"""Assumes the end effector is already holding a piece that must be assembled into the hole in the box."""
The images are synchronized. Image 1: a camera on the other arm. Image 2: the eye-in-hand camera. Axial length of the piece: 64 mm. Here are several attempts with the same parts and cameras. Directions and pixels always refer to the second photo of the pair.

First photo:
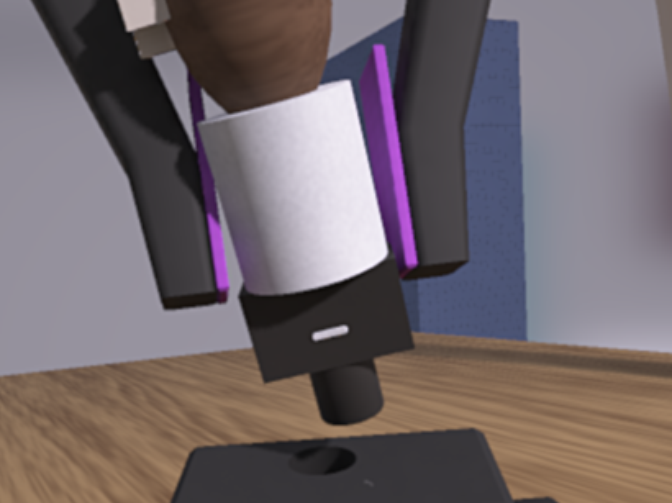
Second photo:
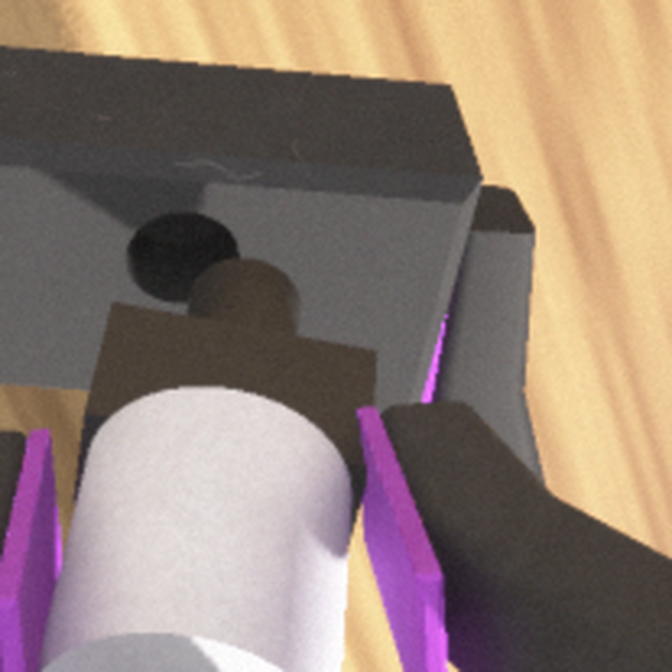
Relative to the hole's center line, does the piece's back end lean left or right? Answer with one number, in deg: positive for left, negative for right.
10

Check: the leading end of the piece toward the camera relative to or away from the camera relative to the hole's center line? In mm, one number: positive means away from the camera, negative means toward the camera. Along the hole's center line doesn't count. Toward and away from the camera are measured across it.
-0.2

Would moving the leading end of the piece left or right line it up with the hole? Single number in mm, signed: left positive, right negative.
4.6

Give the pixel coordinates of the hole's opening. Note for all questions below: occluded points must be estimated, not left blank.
[182, 258]

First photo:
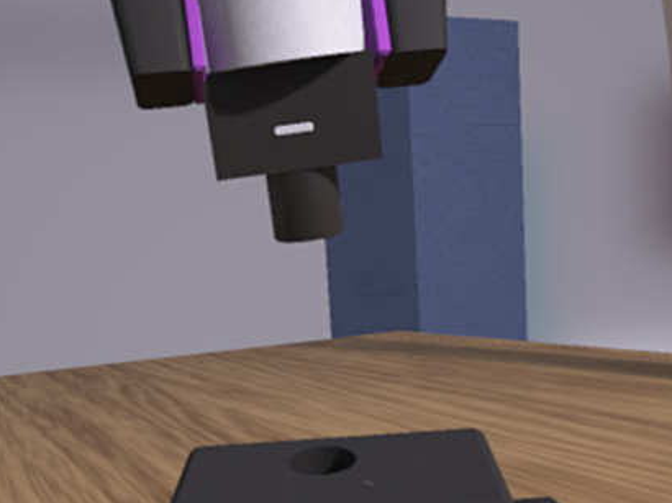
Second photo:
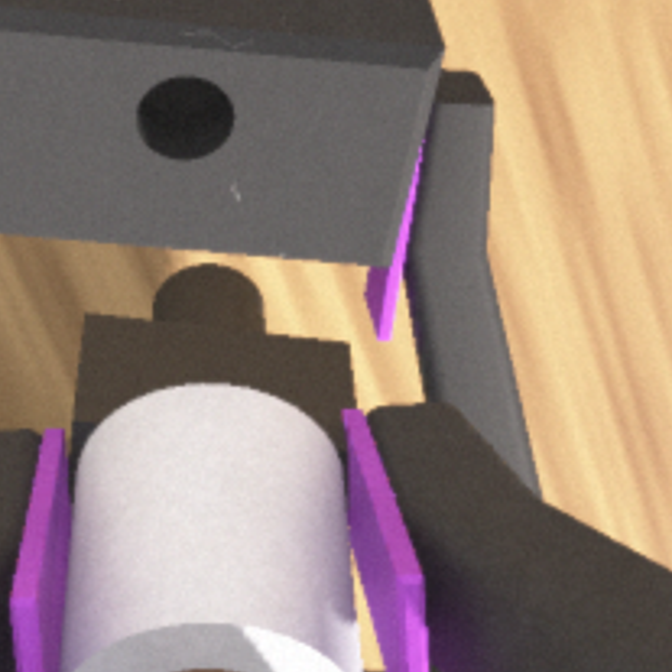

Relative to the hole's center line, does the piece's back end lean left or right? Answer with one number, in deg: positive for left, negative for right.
2

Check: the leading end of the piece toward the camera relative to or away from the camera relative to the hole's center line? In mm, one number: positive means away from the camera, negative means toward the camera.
-1.2

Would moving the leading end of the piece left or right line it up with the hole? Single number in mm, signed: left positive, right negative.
1.0

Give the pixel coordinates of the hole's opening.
[185, 118]

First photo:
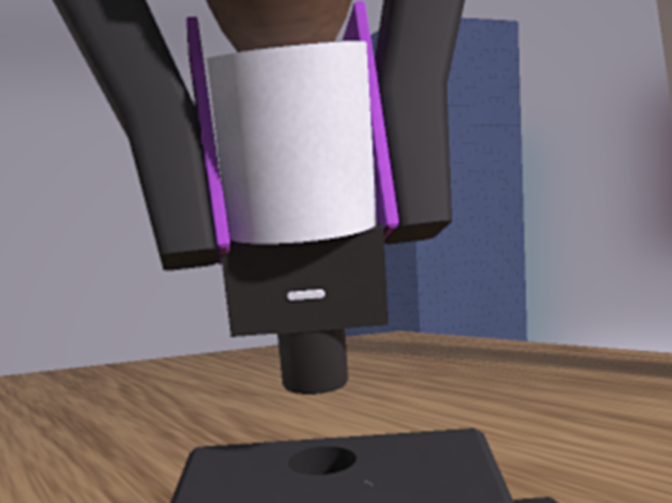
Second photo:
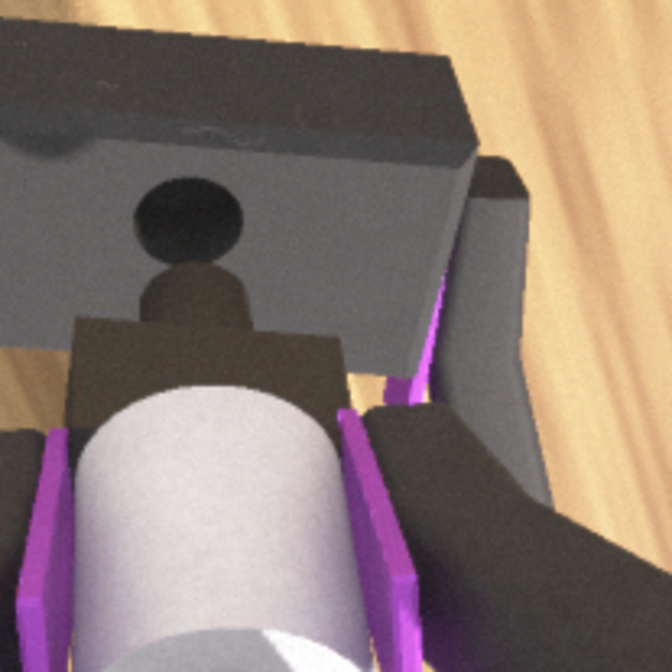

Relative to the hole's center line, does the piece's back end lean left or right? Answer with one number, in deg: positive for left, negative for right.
0

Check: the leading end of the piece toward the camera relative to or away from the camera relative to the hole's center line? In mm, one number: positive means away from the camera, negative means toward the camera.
0.0

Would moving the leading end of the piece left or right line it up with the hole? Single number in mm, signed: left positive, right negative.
0.0

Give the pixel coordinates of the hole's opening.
[188, 222]

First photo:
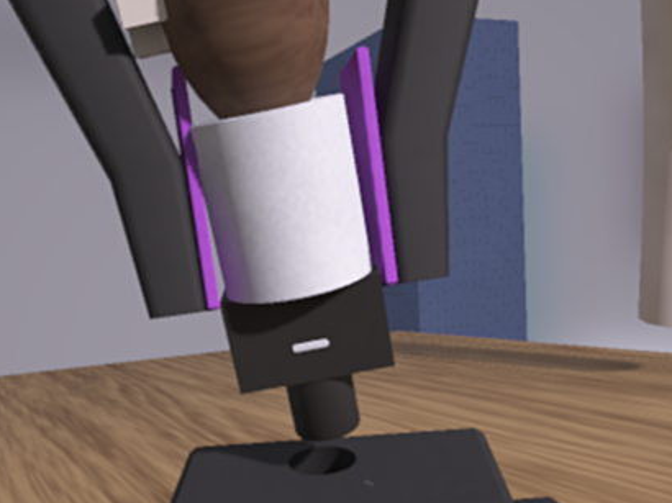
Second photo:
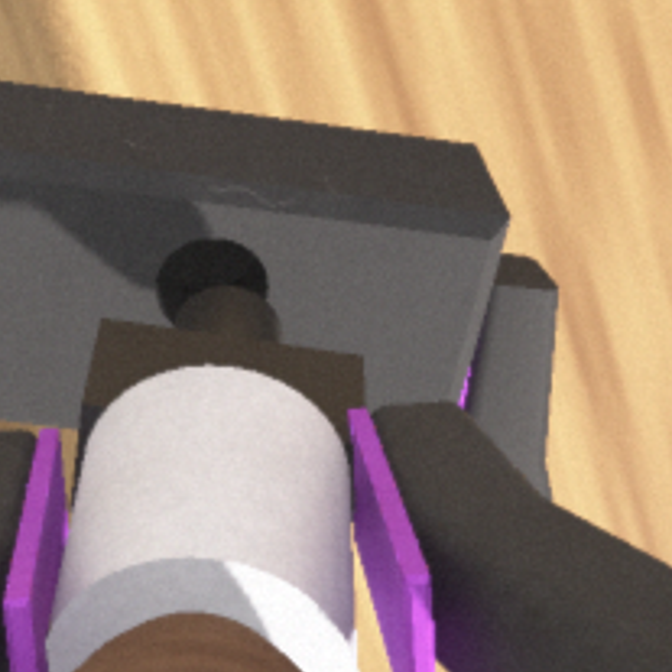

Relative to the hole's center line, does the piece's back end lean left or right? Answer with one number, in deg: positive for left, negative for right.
6

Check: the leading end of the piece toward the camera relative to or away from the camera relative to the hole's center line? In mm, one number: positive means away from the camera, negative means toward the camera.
1.2

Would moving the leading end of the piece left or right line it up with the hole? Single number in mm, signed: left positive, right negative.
0.9

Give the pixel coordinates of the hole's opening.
[211, 288]

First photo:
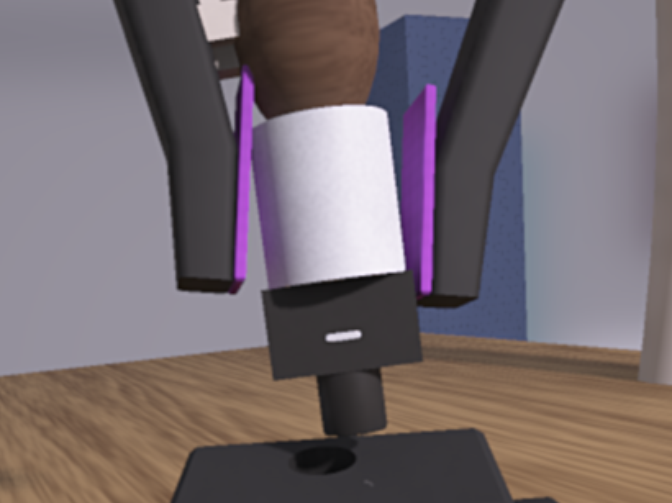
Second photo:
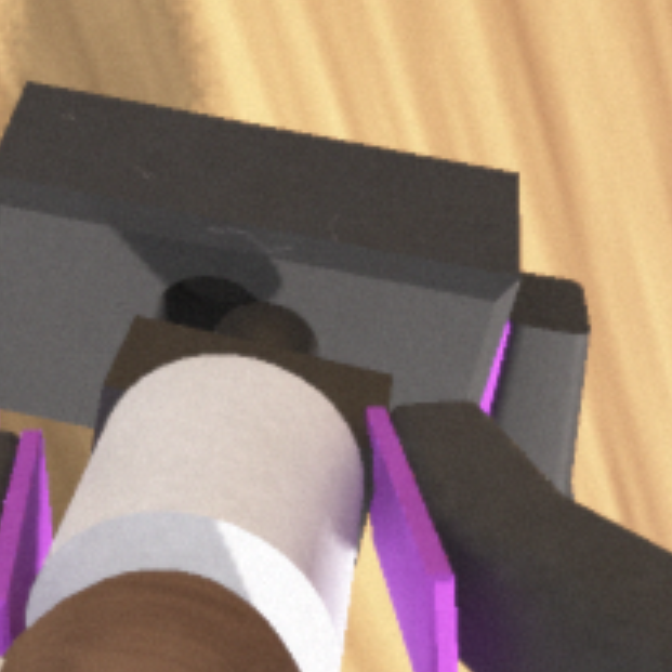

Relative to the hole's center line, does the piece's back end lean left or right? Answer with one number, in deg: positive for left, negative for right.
3

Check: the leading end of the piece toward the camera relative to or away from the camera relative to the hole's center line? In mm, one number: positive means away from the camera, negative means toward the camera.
-1.1

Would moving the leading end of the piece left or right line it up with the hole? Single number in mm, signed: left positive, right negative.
4.7

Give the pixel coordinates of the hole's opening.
[210, 321]

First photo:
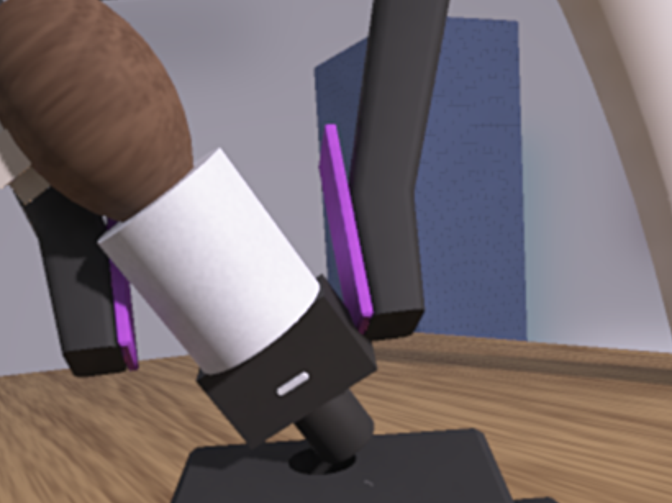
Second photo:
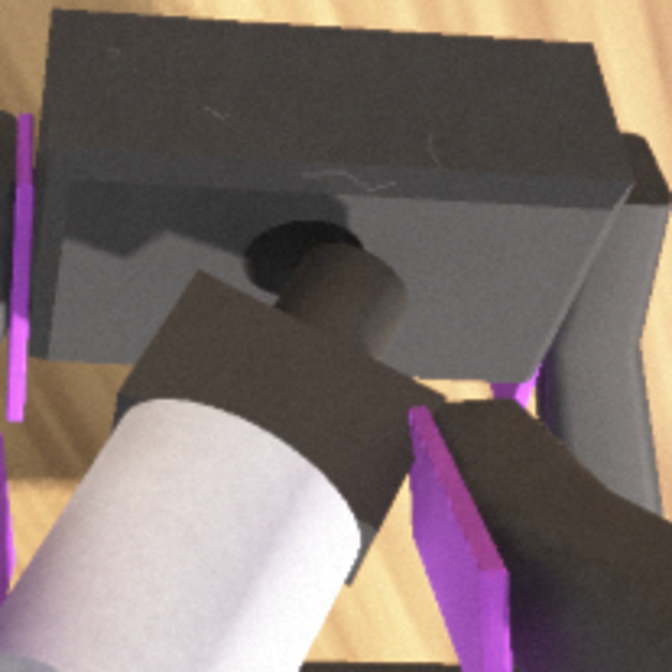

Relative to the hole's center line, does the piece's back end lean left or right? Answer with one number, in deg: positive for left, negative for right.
30

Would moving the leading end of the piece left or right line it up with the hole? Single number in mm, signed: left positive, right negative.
3.6

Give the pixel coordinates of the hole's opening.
[303, 259]
